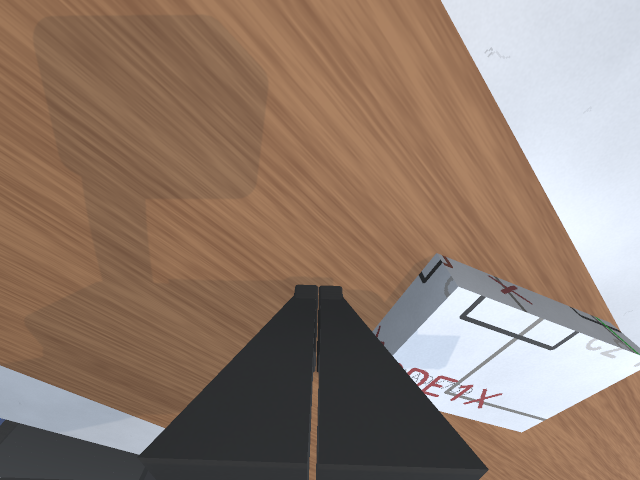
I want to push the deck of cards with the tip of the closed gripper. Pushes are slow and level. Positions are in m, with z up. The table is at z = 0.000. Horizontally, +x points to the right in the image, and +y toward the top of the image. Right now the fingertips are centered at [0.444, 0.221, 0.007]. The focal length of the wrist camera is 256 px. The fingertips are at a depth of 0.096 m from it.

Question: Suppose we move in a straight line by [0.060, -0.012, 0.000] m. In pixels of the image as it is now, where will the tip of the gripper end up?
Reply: [469, 319]

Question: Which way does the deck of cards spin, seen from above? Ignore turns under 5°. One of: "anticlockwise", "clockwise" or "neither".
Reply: clockwise

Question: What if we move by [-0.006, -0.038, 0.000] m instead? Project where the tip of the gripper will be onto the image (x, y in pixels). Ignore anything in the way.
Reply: [305, 356]

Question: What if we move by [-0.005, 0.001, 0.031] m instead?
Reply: [297, 374]

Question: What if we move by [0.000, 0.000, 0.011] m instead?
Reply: [317, 317]

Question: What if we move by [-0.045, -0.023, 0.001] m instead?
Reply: [211, 335]

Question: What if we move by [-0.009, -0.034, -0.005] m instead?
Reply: [299, 340]
